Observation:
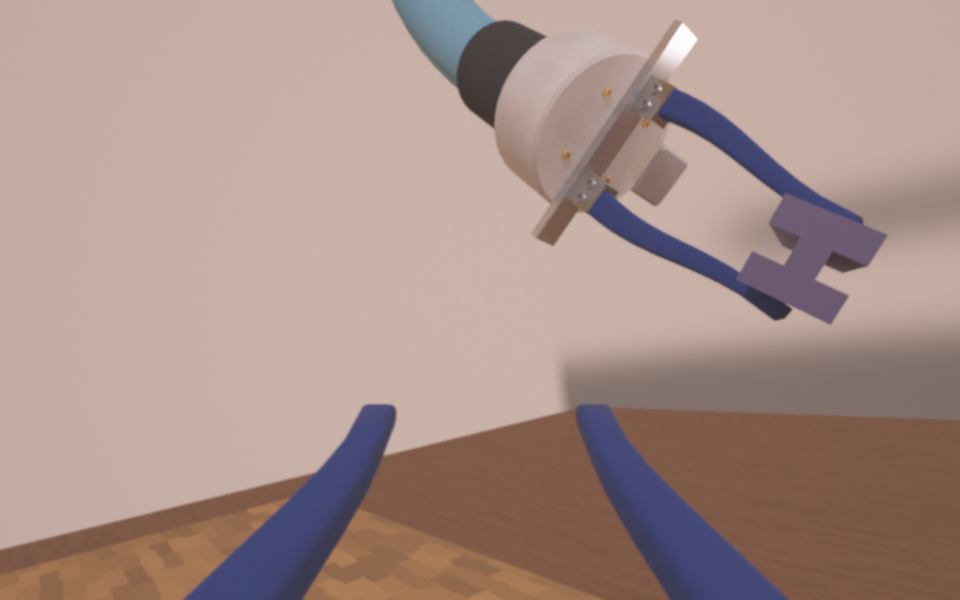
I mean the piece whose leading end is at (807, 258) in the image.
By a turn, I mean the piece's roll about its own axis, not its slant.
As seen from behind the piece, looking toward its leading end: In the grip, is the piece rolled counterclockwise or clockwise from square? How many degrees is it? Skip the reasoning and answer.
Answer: 9° clockwise

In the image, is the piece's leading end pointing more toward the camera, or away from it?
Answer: toward
